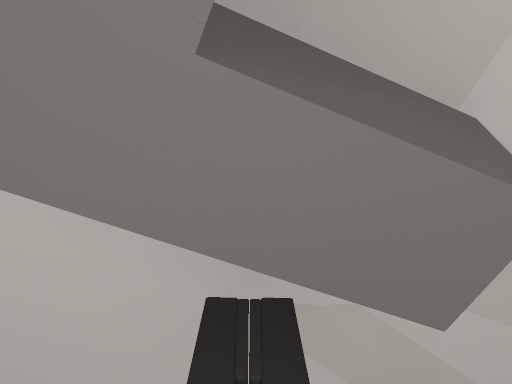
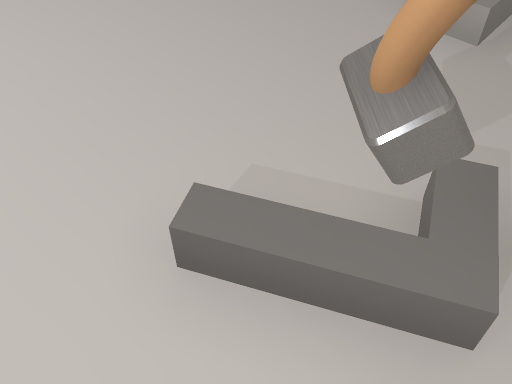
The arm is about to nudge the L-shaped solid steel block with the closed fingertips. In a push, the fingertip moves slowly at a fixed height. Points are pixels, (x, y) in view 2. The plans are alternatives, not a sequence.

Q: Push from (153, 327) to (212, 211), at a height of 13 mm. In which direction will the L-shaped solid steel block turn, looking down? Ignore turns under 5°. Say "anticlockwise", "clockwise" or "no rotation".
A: clockwise

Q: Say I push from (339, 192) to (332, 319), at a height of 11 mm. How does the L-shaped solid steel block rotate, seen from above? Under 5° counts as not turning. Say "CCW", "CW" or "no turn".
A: CCW

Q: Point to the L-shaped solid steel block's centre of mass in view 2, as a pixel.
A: (365, 249)

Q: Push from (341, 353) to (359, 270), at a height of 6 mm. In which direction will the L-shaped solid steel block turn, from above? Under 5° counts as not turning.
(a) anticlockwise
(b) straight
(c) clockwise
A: b

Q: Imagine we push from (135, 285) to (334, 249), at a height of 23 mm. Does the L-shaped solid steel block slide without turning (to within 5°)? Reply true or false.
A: false

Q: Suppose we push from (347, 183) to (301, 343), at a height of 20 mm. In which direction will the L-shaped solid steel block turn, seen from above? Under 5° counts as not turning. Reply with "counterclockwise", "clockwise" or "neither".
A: counterclockwise
